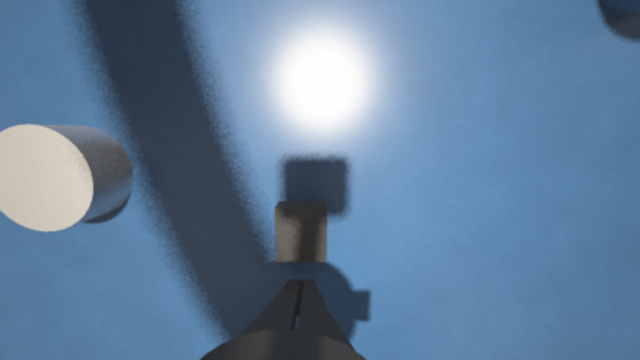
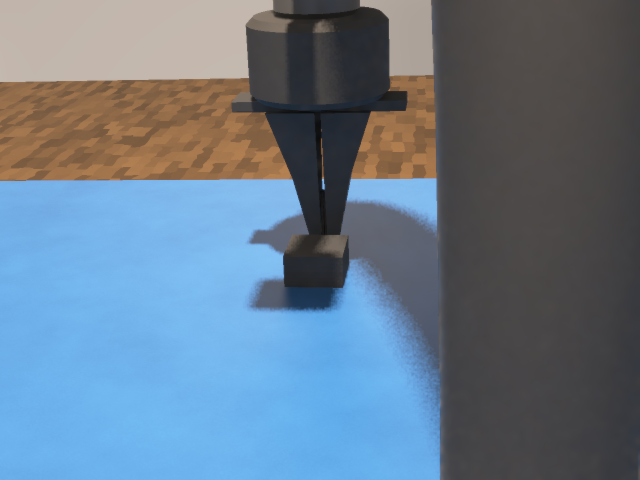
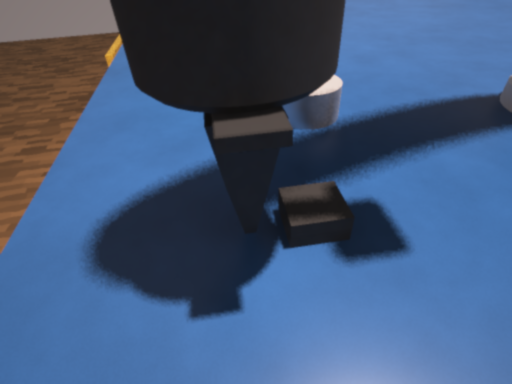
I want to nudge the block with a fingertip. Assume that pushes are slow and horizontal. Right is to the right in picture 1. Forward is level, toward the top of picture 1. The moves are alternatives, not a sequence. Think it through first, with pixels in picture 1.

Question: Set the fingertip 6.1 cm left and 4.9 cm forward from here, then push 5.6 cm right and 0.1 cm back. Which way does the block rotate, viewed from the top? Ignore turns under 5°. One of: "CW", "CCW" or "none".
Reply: Center of mass: (301, 230)
Path: (199, 208) to (293, 208)
Looking along the push, its line passes 1.3 cm left of the center of mass.
Pushing on the left turns it clockwise.
Answer: CW

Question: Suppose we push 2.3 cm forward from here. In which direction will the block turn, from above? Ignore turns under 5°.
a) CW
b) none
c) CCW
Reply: Center of mass: (301, 230)
Path: (301, 282) to (301, 248)
The line of the push goes through the center of mass.
That leaves almost no lever to turn it.
Answer: b
